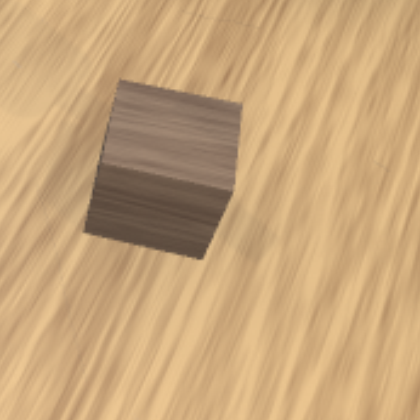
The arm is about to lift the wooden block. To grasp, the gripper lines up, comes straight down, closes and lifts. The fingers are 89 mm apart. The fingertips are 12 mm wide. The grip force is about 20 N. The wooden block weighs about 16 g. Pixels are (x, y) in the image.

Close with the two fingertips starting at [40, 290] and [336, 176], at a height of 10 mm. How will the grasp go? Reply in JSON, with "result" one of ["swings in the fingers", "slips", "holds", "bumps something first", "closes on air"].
{"result": "slips"}
